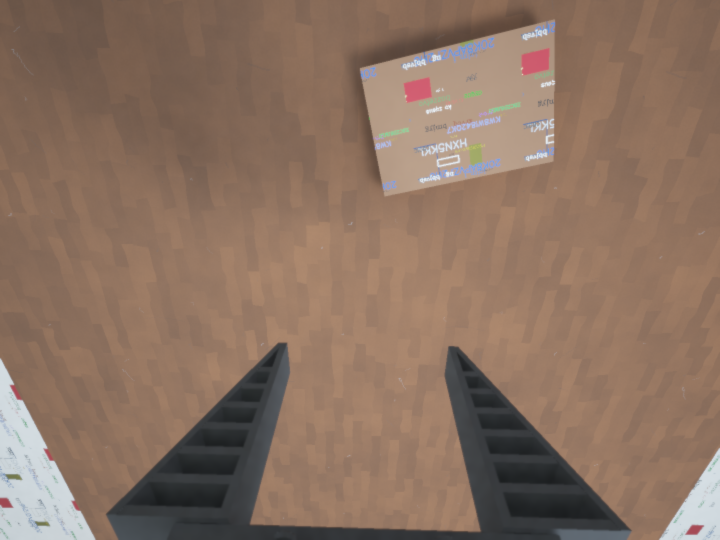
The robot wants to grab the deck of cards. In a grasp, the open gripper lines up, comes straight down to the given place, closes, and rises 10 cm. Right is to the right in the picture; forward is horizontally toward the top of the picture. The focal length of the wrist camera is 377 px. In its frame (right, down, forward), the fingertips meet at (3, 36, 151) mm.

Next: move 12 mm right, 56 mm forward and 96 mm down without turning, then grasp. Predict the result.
The fingers miss it, and close on air.

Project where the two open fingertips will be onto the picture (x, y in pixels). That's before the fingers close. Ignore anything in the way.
(335, 166) and (448, 167)
